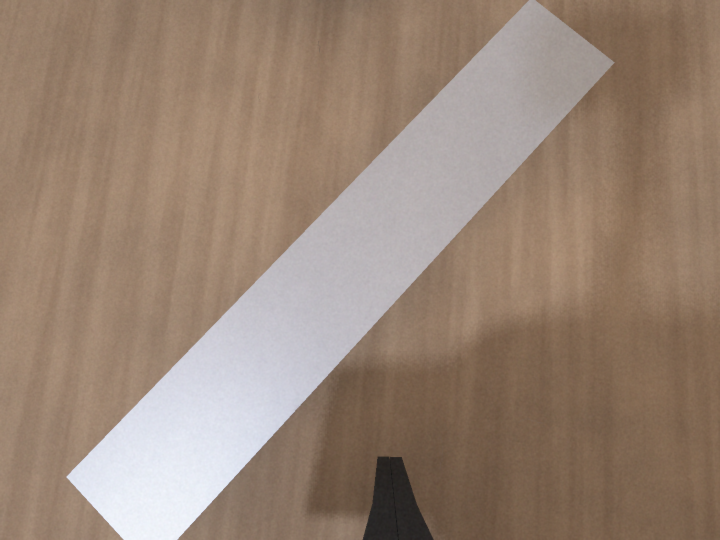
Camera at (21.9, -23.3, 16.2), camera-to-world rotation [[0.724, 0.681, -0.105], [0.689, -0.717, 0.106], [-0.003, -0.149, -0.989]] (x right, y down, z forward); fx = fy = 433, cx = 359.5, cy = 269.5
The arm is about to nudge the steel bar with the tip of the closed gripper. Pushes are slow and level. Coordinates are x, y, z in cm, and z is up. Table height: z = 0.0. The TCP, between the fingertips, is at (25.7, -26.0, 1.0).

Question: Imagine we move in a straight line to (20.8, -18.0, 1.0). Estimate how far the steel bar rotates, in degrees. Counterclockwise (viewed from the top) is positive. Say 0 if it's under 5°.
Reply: 8

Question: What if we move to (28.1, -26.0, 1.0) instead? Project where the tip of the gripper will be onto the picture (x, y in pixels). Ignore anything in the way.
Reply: (443, 530)

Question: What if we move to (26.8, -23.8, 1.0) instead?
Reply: (458, 450)
